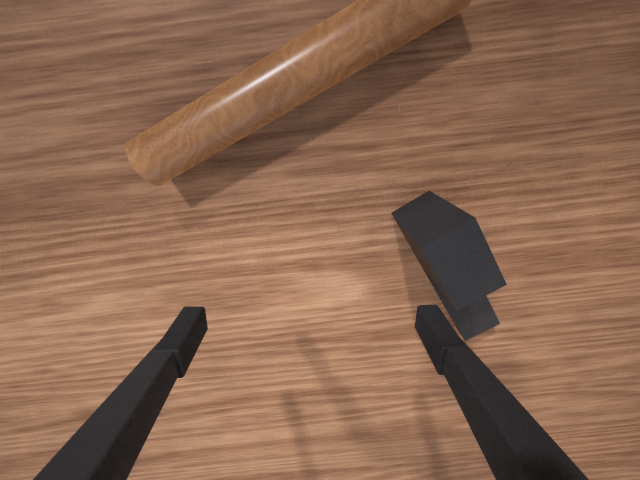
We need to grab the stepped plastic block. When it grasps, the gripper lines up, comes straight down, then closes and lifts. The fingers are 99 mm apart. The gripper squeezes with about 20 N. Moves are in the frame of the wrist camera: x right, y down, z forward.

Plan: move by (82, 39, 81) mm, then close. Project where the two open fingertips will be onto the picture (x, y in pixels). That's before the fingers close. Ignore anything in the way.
(359, 343) and (493, 342)

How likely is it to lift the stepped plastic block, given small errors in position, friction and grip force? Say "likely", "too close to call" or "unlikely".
unlikely

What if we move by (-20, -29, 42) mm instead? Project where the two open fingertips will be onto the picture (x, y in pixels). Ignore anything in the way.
(199, 253) and (362, 252)

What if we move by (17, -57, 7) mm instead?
(245, 198) and (444, 199)

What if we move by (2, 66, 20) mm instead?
(224, 432) and (408, 429)

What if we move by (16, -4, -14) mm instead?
(233, 316) and (462, 314)

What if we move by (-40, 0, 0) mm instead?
(121, 318) and (331, 316)

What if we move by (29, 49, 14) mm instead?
(273, 407) and (463, 404)
